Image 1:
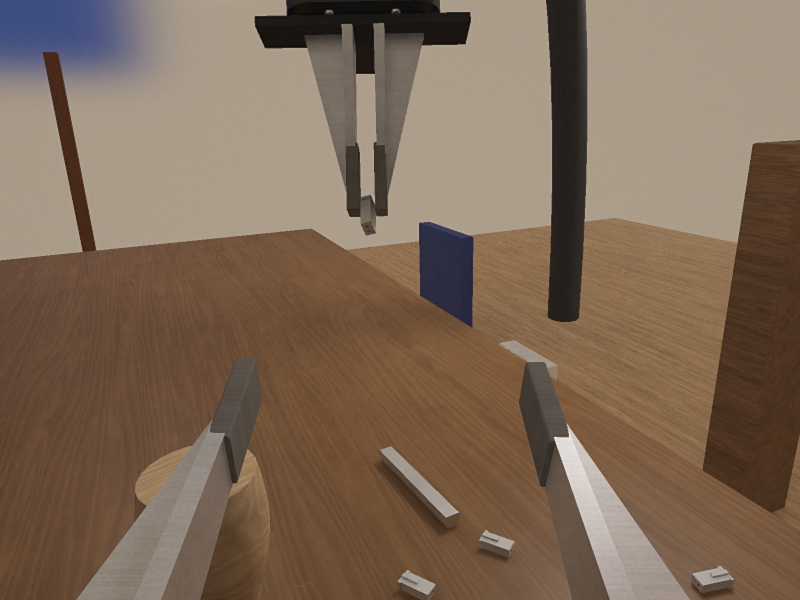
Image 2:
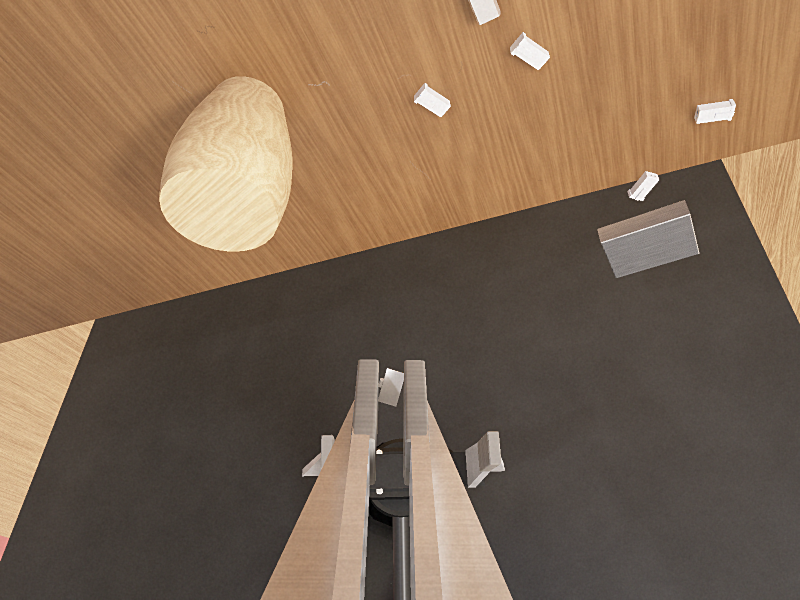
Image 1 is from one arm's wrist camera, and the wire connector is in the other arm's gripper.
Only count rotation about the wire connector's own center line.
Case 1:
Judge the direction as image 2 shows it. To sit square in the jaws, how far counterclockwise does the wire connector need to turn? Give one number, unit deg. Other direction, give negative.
15
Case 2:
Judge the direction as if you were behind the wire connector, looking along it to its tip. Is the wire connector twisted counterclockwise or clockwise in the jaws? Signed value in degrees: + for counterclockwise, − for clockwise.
-15
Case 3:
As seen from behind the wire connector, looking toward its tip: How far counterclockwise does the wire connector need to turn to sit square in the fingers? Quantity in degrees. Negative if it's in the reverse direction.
15
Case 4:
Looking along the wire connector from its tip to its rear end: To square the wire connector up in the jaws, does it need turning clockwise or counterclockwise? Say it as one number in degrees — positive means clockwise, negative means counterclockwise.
15
